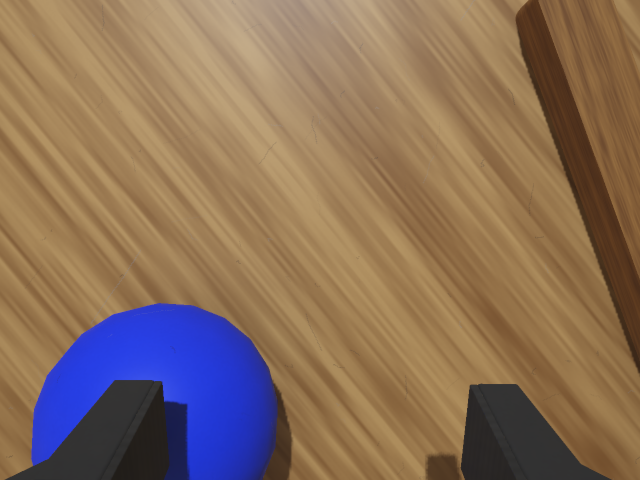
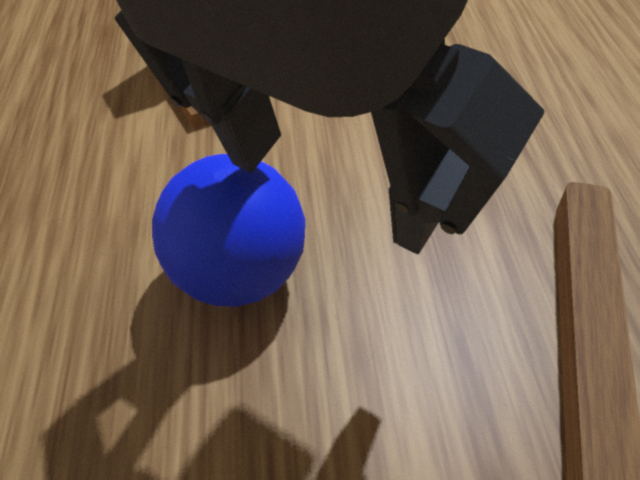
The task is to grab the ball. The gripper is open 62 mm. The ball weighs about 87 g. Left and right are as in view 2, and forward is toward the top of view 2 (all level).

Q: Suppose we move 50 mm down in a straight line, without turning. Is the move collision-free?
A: No.
